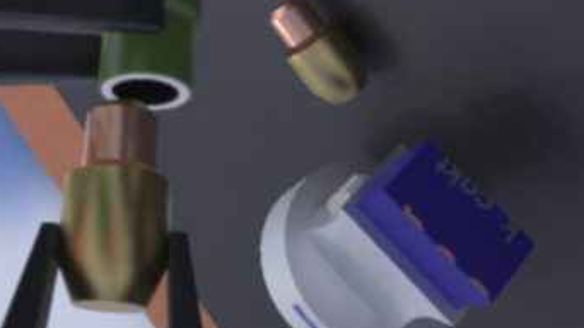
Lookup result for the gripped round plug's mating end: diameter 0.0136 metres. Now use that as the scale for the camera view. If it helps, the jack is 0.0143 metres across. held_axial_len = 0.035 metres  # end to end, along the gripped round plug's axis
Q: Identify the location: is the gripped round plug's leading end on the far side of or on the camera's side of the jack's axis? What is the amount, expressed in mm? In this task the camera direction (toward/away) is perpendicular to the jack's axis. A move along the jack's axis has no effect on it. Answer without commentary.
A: camera's side, 10.2 mm
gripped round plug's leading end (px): (124, 108)
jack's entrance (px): (145, 92)
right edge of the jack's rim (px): (179, 94)
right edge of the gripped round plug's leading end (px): (148, 110)
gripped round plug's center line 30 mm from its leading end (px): (111, 276)
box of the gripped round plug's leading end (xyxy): [99, 98, 148, 118]
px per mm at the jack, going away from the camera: 1.9
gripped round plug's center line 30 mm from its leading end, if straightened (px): (111, 276)
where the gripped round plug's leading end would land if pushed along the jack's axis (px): (126, 70)
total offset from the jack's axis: 10.9 mm
